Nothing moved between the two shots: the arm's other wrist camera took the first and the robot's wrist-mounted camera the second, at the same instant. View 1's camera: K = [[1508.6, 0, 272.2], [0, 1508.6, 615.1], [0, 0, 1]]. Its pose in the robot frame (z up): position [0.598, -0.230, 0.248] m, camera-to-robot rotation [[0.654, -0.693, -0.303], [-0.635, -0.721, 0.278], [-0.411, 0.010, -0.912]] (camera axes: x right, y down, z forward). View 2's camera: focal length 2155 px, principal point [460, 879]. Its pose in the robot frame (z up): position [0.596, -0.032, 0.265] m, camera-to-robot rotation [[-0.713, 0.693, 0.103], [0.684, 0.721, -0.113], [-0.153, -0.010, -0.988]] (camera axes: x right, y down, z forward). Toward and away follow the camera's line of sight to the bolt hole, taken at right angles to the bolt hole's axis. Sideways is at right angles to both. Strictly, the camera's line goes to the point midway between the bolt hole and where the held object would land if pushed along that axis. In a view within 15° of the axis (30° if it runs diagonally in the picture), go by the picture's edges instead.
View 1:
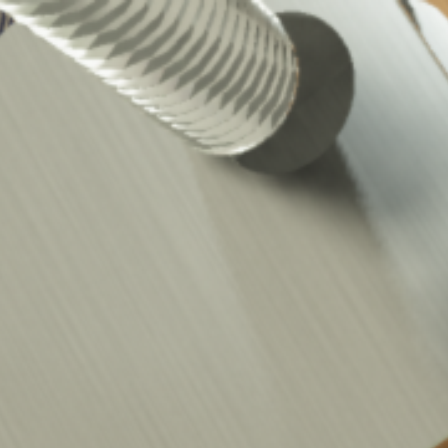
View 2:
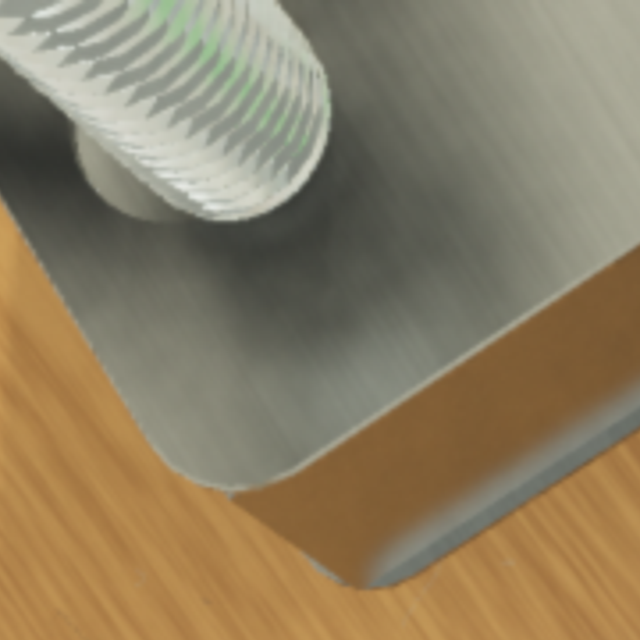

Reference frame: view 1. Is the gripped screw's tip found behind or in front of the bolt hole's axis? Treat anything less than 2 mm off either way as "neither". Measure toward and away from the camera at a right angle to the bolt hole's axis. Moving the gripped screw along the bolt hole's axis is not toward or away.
behind
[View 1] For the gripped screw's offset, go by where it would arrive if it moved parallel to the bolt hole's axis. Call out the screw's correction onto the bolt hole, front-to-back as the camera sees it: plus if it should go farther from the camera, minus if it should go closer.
-6 mm
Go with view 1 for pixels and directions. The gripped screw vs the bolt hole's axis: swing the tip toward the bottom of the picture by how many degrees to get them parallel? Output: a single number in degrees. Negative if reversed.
-3
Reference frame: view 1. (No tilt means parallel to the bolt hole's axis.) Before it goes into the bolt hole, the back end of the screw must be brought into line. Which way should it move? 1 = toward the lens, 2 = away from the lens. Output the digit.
2
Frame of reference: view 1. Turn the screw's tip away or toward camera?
toward
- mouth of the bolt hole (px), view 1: [280, 92]
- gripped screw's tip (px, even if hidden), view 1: [231, 83]
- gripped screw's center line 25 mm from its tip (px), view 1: [148, 11]
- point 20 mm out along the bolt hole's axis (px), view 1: [211, 41]
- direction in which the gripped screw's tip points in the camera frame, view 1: [0.36, 0.01, 0.93]
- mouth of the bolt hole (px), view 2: [174, 113]
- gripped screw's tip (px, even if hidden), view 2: [233, 120]
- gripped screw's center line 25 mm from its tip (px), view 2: [139, 19]
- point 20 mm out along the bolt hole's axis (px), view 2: [108, 29]
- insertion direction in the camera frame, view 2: [0.15, 0.01, 0.99]
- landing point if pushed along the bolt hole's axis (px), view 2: [238, 126]
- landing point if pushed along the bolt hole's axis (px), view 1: [236, 87]
